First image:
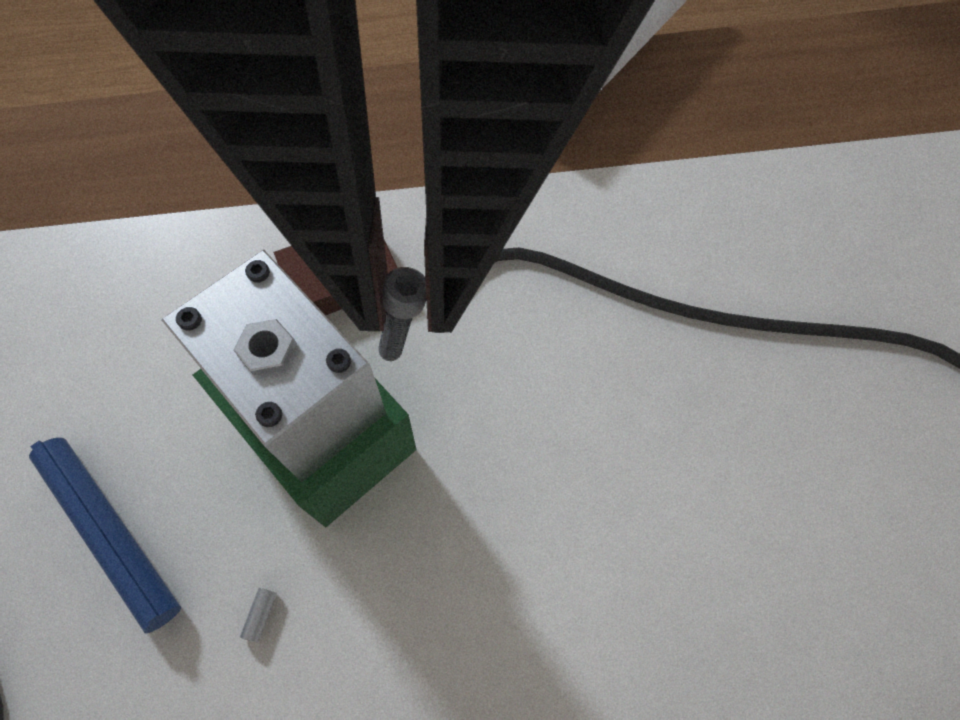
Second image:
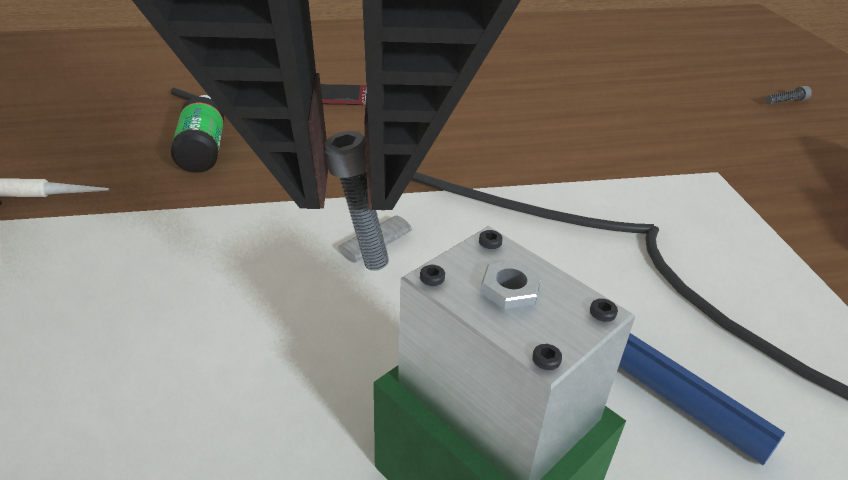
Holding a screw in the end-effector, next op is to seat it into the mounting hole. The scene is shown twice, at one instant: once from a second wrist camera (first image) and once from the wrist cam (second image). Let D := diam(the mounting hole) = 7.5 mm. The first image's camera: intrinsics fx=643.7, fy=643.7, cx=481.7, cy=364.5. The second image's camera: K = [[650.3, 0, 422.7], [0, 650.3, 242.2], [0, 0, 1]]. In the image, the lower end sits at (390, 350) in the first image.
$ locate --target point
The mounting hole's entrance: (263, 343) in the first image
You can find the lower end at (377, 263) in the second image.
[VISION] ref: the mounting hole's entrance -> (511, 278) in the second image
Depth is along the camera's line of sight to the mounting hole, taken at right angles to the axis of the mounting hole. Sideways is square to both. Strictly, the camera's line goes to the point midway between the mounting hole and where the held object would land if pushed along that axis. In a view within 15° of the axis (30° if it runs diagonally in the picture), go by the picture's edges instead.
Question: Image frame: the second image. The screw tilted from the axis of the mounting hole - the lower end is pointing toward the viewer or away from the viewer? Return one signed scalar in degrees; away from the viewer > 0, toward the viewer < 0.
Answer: +1
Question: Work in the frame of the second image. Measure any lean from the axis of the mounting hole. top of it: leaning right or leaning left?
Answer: left
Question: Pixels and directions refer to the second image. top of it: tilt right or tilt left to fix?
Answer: right
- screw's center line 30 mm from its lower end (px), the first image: (404, 293)
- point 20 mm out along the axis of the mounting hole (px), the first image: (238, 306)
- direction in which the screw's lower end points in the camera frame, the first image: [-0.23, 0.38, 0.90]
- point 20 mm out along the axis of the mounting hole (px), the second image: (522, 210)
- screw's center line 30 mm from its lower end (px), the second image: (347, 154)
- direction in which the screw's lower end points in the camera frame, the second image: [0.16, 0.77, 0.62]
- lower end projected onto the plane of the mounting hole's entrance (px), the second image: (377, 269)
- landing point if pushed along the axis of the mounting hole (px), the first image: (390, 354)
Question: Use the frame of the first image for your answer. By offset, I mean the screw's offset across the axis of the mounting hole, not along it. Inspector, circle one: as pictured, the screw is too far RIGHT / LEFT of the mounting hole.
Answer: Right
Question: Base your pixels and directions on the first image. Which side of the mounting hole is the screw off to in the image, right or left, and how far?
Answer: Right, 27 mm
